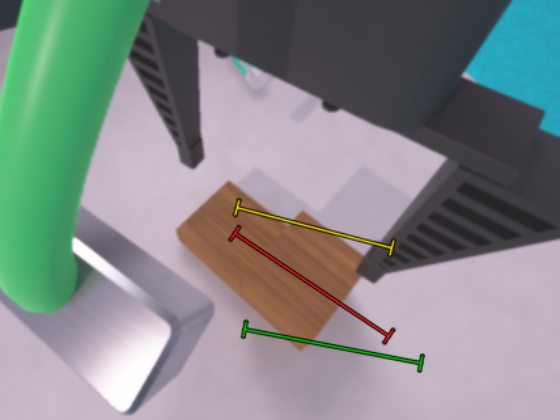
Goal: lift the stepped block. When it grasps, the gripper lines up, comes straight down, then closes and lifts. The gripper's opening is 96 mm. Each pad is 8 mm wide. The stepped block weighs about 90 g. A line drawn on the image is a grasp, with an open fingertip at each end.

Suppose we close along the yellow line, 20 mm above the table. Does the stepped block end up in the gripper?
No
